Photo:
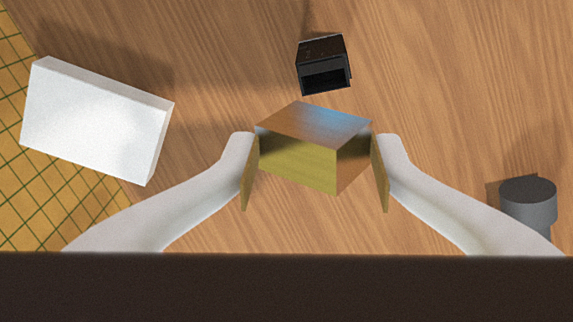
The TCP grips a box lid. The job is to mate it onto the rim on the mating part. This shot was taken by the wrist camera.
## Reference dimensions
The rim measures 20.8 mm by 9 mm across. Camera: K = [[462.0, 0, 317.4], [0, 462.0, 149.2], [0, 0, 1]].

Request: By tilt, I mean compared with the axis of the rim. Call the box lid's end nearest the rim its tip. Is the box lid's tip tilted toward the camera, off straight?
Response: Yes.
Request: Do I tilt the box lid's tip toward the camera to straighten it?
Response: No.
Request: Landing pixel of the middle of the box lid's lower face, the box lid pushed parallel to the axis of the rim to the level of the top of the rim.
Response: [328, 74]
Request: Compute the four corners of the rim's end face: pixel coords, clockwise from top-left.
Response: [297, 76], [346, 65], [350, 86], [302, 96]
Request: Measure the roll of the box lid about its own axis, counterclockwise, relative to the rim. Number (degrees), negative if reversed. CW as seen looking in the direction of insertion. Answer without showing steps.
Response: -13
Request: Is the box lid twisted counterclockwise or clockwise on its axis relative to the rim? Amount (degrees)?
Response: clockwise, 13°
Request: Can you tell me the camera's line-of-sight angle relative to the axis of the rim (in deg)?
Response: 16°
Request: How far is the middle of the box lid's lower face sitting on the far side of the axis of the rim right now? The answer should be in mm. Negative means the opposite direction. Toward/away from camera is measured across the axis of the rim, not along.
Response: -3
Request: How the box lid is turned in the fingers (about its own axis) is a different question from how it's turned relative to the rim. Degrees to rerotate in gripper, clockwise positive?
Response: +2°
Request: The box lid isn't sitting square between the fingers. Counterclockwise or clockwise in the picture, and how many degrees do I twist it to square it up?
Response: Clockwise, 2°
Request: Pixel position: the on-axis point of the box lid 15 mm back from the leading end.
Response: [303, 153]
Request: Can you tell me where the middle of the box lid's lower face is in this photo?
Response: [333, 130]
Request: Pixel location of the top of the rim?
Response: [324, 81]
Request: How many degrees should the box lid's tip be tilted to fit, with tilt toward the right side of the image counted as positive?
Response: -34°
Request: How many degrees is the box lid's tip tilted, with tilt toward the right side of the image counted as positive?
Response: 34°
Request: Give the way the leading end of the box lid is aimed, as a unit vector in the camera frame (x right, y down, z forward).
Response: [0.55, -0.43, 0.71]
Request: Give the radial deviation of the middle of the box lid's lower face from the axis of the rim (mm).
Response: 3 mm
